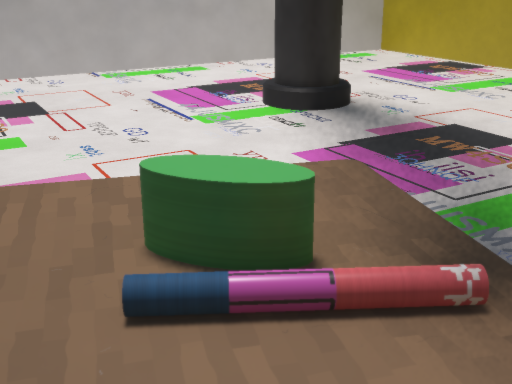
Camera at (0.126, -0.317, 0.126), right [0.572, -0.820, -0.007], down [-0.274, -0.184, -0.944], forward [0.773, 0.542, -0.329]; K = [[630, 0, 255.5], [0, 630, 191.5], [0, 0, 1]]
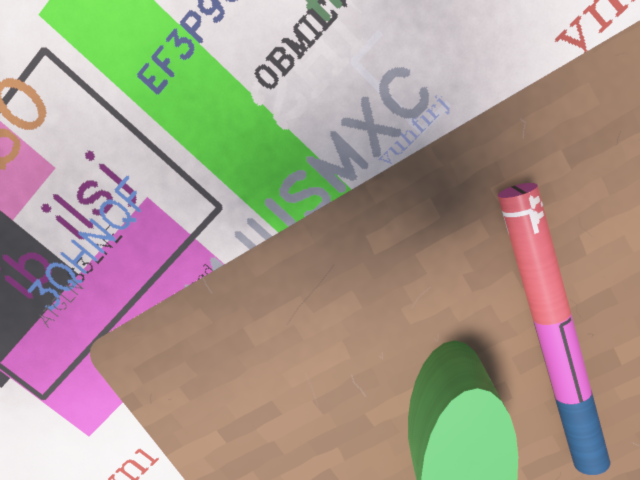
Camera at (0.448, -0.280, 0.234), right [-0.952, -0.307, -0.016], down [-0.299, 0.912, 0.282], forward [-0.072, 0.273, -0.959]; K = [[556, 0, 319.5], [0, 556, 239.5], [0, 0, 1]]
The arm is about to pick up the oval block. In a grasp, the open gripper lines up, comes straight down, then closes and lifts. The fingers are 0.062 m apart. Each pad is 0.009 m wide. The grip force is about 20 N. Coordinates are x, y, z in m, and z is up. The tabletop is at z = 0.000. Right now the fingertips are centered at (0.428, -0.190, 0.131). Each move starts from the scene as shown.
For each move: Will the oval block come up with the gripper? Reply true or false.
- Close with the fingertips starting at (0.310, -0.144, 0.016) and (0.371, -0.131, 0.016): true
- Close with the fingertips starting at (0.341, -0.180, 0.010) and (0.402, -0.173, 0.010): false
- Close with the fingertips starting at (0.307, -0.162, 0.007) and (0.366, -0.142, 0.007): true
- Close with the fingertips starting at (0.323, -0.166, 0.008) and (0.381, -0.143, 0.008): true
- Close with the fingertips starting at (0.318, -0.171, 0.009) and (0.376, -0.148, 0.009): true
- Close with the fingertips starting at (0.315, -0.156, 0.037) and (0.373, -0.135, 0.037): true
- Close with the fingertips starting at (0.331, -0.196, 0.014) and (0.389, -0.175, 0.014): false
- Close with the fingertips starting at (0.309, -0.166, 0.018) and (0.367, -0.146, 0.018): true
